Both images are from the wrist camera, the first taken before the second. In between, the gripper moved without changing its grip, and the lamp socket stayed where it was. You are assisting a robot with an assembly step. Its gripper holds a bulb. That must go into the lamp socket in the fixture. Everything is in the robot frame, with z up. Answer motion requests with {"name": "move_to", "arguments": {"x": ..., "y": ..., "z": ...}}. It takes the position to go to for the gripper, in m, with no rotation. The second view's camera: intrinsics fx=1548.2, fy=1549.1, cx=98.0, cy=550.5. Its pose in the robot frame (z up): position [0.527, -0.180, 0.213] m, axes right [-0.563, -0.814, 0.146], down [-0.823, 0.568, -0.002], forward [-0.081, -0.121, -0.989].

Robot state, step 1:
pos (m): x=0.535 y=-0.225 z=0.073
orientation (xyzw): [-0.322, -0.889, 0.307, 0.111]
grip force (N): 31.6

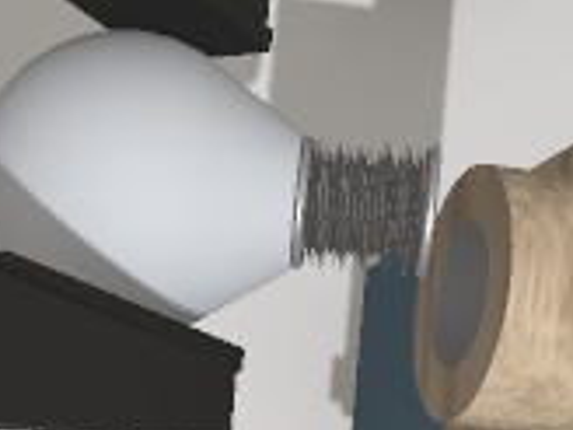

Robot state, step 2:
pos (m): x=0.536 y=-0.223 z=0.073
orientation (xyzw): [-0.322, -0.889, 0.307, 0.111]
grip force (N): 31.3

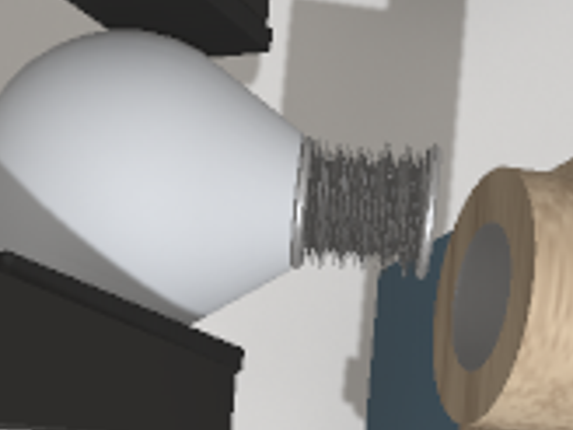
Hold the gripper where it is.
{"name": "move_to", "arguments": {"x": 0.536, "y": -0.223, "z": 0.073}}
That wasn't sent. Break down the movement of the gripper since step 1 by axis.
x=0.001 y=0.002 z=0.000
